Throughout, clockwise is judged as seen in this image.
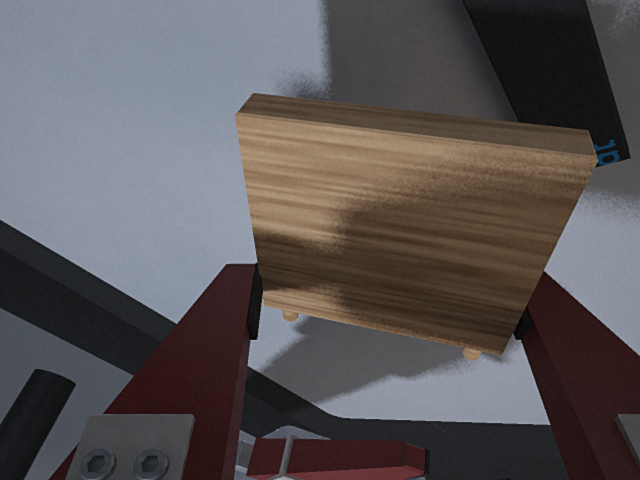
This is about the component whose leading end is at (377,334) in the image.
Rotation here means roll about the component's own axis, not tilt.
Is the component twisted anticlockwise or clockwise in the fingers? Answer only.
Clockwise
